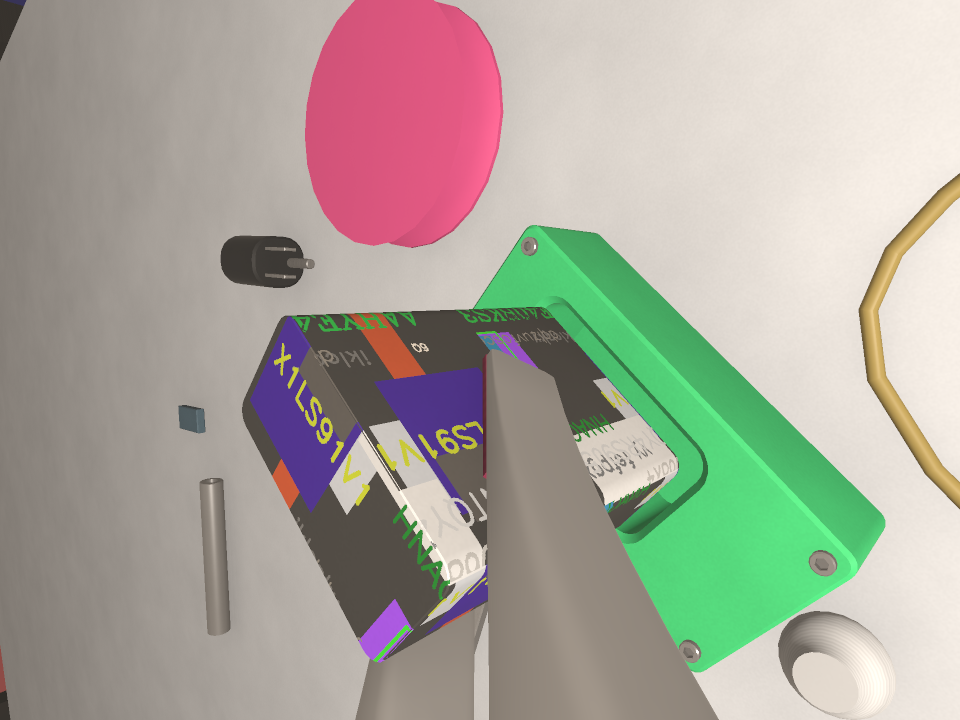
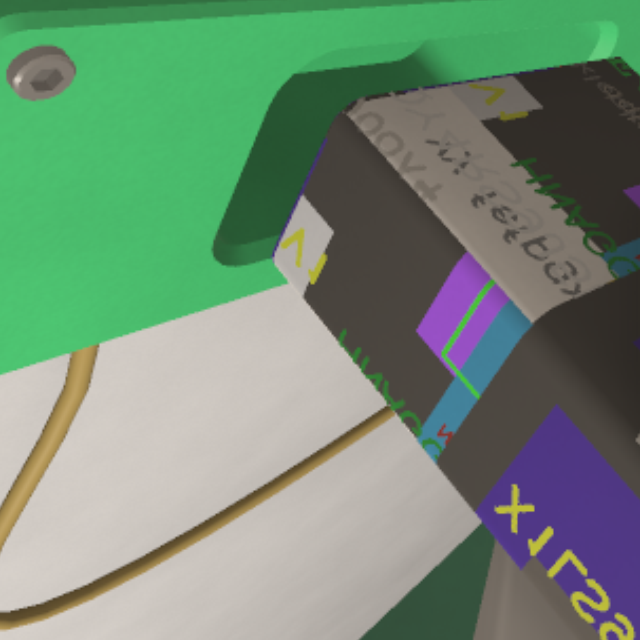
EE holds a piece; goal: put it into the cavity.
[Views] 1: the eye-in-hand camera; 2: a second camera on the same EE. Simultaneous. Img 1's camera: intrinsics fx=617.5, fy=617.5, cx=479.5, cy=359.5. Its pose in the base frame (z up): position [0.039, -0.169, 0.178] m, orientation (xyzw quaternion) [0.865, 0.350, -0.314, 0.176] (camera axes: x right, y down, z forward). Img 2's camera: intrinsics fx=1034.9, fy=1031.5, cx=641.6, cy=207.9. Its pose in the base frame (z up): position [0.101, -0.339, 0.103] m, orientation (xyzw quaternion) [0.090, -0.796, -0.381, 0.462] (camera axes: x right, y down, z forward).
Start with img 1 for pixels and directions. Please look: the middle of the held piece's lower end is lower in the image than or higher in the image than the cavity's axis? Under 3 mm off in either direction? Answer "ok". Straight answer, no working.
ok
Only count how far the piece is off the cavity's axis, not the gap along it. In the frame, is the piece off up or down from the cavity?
up
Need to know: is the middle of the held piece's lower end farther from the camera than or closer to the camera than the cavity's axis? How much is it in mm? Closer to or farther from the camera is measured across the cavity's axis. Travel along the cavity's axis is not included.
0.9 mm farther
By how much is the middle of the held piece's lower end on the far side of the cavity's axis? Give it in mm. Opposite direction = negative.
0.9
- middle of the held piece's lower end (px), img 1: (574, 414)
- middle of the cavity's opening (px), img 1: (586, 416)
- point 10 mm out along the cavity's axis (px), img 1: (566, 422)
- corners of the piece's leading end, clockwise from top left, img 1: (539, 300), (686, 466), (610, 534), (486, 373)
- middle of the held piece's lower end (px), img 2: (465, 150)
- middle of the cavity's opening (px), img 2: (439, 133)
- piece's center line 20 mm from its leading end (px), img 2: (554, 246)
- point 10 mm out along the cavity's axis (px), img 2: (482, 180)
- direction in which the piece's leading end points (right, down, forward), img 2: [-0.67, -0.69, 0.28]
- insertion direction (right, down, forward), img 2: [-0.67, -0.69, 0.28]
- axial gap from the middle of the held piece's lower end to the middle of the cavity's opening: 4.2 mm
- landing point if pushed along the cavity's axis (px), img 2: (448, 131)
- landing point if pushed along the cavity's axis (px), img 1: (582, 412)
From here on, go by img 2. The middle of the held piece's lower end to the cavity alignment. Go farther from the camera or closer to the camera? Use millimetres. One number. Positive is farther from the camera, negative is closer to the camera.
-1.2
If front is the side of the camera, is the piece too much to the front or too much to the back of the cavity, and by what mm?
Too much to the back, 1.2 mm.
